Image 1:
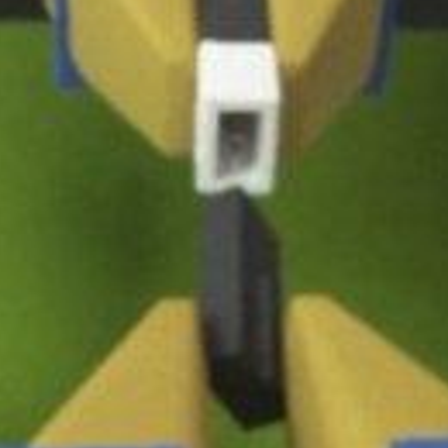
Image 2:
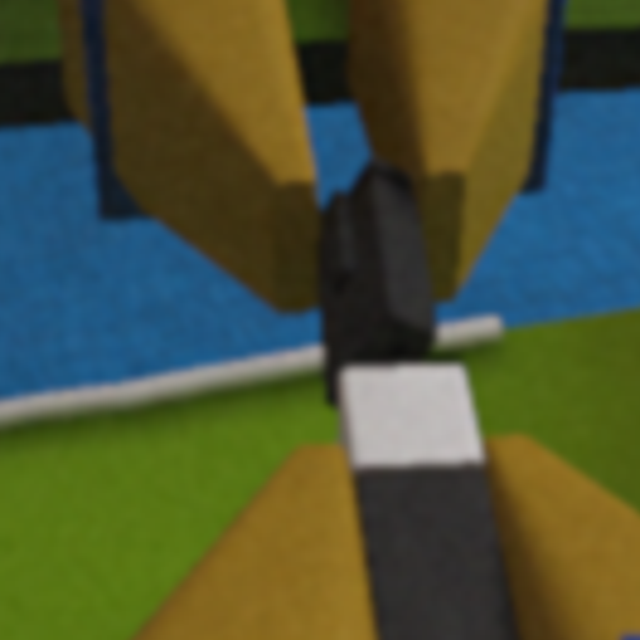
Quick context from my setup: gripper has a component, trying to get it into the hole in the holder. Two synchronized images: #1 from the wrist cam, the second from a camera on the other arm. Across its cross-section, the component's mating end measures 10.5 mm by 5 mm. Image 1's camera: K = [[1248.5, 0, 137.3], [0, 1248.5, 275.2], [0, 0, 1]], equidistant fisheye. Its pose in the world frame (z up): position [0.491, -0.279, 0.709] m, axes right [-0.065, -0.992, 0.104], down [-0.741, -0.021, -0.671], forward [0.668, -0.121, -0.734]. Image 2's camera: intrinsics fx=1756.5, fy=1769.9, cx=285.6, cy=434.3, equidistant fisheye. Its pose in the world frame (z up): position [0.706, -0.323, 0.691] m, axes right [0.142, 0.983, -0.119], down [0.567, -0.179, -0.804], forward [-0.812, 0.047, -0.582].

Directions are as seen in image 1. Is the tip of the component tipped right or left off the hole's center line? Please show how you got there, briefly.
Tip at (241, 218)
20 mm back along its center line: (242, 354)
If it were straight, that would be at (249, 348)
The difference has a component of 7.3 px left
At about 9.83 px/mm, that's 7.3 / 9.83 = 0.7 mm
Its rear end leans asin(0.7 / 20) = 2° that way, so its tip points right
Final answer: right
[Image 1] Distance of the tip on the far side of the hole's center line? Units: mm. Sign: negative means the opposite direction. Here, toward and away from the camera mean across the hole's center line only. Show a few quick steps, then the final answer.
Image 1: tip at (241, 218), hole at (238, 146)
Image 2: tip at (382, 371), hole at (397, 441)
Let g be the gap along the axis, d the offset away from image 1's camera, and s the offset to the right in image 1
s ≈ -0.1 mm
In image 1 it looks 8.1 mm out along the axis: 0.61 g + 0.79 d = 8.1
In image 2 it looks 5.8 mm out along the axis: 0.64 g - 0.74 d + 0.2 s = 5.8
Solving: g = 11.1 mm, d = 1.7 mm
Final answer: 1.7
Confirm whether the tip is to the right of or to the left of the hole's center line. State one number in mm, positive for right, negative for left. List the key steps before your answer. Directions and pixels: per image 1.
Tip at (241, 218), hole at (238, 146)
Gap along the axis ≈ 11.0 mm
Pushed straight in, it lands at (237, 158)
Its miss has a component of 1.1 px left
Scale that way ≈ 8.39 px/mm
Offset = 1.1 / 8.39 = 0.1 mm
Final answer: -0.1
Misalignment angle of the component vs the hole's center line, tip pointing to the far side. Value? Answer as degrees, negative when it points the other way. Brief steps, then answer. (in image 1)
If it were straight, the component would be seen about 41° from end-on
It's seen about 44° from end-on
Its rear end leans 44 - 41 = 3° to the far side, so its tip points to the near side
Final answer: -3
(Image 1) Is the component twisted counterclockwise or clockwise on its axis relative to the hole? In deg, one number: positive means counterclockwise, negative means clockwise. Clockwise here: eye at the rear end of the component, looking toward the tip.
30
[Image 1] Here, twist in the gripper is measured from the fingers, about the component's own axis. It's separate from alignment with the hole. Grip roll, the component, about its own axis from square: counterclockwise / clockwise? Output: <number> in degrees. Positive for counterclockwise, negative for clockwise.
30
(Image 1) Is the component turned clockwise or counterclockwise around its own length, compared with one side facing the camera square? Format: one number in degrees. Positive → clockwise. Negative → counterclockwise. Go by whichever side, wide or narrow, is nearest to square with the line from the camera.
-27
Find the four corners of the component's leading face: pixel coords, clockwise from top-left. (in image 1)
(200, 195), (240, 180), (281, 241), (242, 254)
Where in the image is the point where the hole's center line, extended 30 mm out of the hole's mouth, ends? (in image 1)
(249, 329)
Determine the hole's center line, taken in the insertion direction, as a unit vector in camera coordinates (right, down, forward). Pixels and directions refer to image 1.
[0.02, -0.69, 0.72]
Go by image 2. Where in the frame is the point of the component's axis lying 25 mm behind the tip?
(363, 217)
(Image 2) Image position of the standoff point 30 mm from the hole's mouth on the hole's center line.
(361, 226)
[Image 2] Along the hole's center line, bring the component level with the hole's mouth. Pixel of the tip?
(396, 459)
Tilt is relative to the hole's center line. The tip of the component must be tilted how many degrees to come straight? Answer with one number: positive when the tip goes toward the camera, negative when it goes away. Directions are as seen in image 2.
-3°
